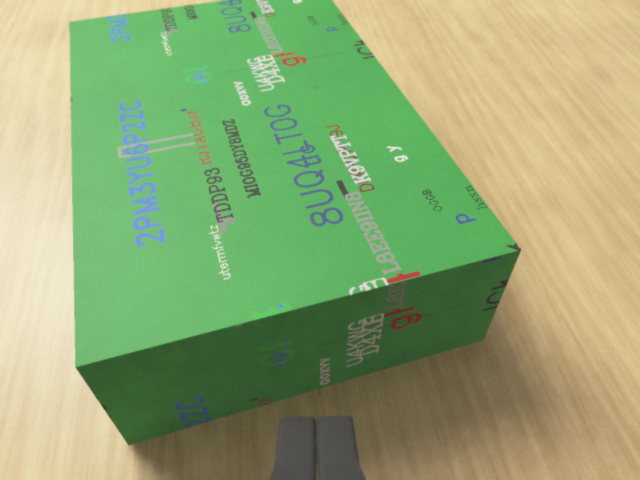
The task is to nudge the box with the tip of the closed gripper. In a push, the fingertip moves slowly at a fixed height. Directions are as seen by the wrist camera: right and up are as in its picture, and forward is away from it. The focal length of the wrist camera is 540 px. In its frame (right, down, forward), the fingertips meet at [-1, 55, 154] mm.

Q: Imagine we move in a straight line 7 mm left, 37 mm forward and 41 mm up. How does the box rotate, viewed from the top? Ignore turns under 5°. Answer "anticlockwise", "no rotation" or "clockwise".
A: no rotation

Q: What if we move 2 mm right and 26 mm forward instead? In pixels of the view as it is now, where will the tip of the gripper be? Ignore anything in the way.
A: [324, 406]

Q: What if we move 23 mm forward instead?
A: [316, 408]
